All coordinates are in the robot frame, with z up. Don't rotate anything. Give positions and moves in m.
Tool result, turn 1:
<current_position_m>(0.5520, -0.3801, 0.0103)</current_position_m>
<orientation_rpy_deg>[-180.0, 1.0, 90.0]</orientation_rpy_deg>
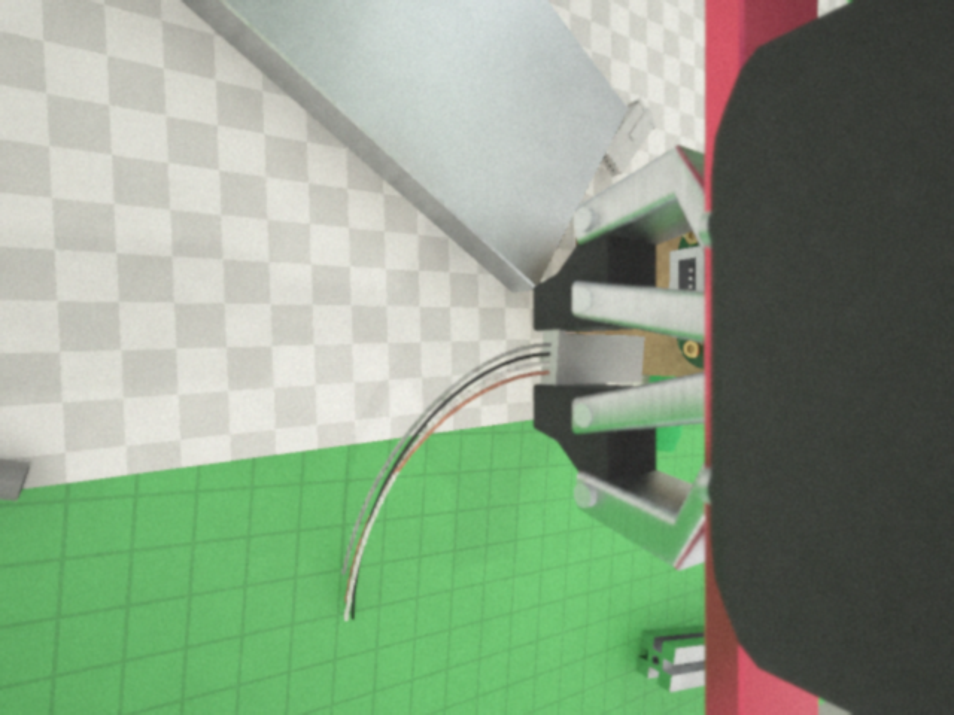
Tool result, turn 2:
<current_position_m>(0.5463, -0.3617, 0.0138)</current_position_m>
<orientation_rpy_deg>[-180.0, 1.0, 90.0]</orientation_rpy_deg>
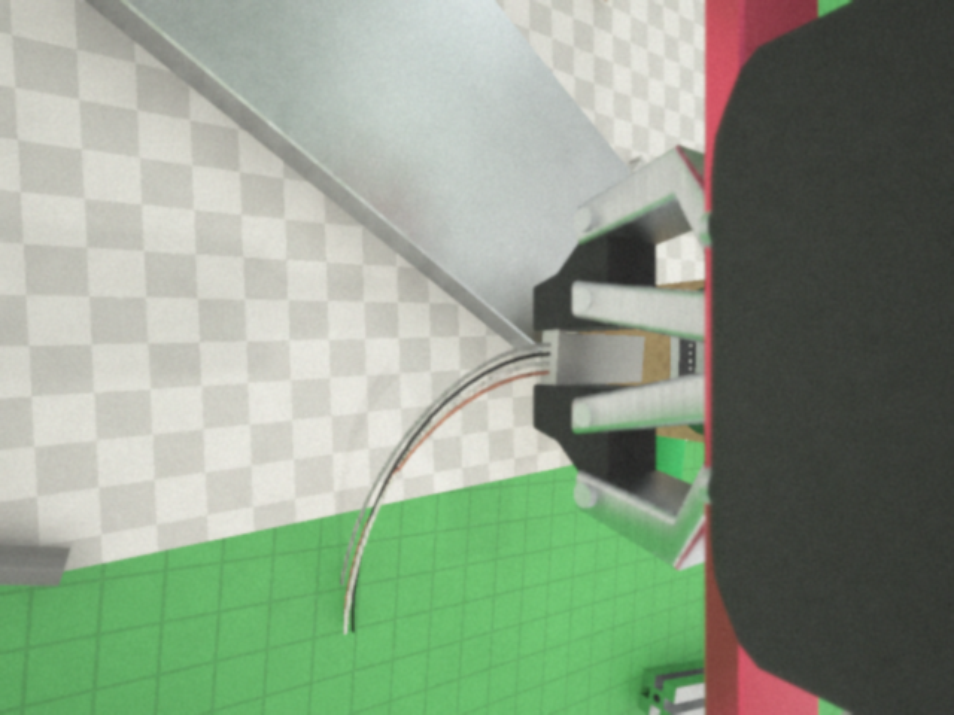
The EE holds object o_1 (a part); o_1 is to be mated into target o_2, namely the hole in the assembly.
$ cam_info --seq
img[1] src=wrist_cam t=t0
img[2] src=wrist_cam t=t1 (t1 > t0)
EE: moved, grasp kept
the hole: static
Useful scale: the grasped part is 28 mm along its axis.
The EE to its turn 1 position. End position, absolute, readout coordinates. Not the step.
(0.5520, -0.3801, 0.0103)

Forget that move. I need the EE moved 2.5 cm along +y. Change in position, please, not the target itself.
(0.0000, 0.0250, 0.0000)
